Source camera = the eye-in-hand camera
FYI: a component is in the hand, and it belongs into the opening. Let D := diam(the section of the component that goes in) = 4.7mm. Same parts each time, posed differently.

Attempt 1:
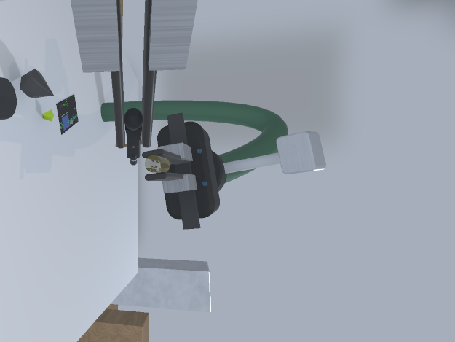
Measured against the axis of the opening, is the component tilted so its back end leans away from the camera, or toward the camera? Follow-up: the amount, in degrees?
Toward, 15 degrees
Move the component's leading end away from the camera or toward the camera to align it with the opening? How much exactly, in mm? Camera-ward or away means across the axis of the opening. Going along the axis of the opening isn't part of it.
Toward, 4.6 mm
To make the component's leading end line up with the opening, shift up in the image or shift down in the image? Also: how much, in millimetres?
Up, 1.3 mm
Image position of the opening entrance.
(152, 163)
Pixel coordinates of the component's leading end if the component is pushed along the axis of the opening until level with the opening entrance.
(146, 164)

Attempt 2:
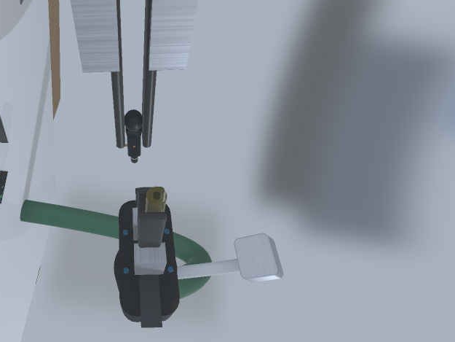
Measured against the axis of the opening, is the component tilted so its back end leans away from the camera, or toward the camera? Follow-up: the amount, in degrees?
Toward, 2 degrees
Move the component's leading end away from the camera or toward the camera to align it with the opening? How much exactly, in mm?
Toward, 23.7 mm
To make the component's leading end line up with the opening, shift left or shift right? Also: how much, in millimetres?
Right, 15.1 mm
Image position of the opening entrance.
(156, 195)
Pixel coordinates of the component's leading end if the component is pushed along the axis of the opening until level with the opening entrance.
(134, 160)

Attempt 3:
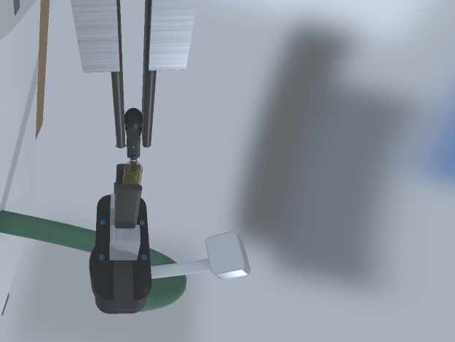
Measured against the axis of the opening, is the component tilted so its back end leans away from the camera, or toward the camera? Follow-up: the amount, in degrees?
Toward, 5 degrees
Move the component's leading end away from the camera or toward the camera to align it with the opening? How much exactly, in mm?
Away, 1.1 mm
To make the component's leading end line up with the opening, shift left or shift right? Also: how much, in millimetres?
Right, 0.4 mm
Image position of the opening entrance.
(133, 167)
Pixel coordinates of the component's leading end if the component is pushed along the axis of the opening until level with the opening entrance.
(132, 168)

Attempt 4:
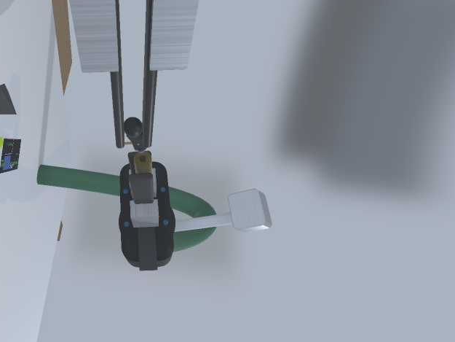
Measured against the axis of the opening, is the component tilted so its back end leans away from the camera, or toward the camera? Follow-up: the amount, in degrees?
Toward, 8 degrees
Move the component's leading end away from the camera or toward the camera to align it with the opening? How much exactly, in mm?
Toward, 0.2 mm
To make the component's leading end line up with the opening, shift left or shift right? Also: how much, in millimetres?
Right, 0.1 mm
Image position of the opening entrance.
(142, 158)
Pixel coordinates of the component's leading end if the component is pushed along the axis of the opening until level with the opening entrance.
(142, 158)
